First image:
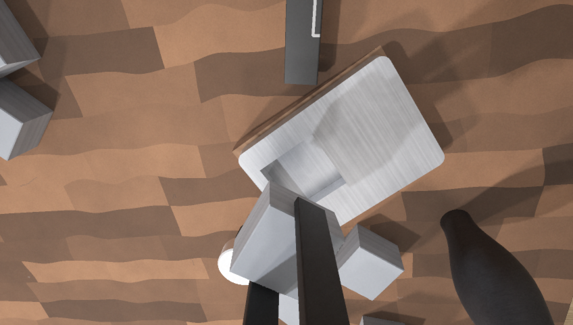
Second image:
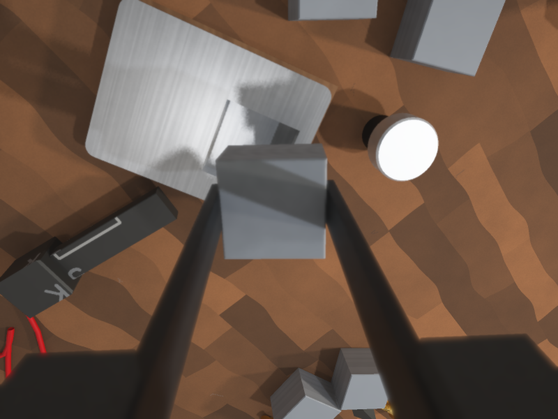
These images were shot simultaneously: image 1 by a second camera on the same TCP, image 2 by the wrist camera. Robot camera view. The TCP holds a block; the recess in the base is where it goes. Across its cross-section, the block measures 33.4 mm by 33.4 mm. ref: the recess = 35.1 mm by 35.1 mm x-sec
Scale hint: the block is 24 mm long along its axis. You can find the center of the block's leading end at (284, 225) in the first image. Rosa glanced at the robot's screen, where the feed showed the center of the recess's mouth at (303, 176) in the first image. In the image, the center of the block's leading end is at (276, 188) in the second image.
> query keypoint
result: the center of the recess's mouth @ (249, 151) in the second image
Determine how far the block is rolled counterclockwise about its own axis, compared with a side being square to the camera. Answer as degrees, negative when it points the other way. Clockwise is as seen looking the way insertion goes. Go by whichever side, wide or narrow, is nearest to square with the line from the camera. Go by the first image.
-34

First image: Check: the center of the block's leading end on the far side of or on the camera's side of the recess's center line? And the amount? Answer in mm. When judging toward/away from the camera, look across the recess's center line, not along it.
Far side, 7 mm

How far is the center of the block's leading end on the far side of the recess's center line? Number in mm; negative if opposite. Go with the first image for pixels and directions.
7

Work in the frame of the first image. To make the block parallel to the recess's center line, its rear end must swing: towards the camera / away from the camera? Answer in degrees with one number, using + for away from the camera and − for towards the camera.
1

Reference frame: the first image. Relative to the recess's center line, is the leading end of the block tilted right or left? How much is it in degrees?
Left, 2°

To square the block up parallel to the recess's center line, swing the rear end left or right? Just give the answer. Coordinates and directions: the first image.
Left

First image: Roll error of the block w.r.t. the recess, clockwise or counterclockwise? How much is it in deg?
Counterclockwise, 25°

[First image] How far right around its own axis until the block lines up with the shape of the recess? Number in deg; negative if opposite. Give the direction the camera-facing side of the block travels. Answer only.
25
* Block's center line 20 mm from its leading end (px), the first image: (286, 250)
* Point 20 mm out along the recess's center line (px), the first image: (306, 192)
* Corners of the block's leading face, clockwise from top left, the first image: (270, 180), (332, 212), (297, 265), (236, 238)
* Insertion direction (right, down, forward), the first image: [-0.02, -0.35, 0.94]
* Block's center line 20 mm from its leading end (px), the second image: (273, 207)
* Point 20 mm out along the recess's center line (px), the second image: (245, 161)
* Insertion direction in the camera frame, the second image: [0.00, -0.36, 0.93]
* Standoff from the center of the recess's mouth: 38 mm
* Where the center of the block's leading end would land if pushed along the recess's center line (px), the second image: (277, 163)
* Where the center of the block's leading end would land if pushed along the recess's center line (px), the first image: (283, 189)
